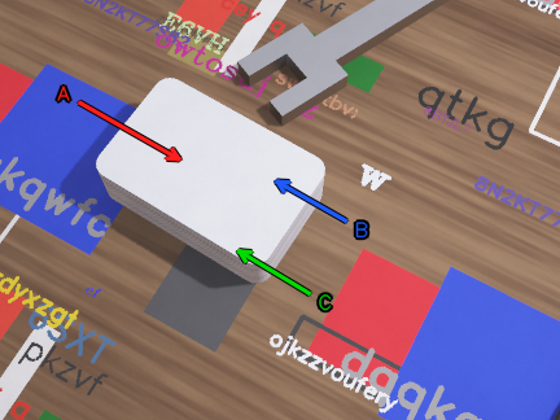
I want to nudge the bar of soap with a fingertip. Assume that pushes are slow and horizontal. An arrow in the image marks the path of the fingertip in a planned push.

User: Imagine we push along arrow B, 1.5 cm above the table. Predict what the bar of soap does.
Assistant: It slides, and turns counterclockwise by about 10° (seen from above).

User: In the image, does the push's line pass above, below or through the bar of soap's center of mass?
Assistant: Above it

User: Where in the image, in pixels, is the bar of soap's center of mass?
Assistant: (212, 178)
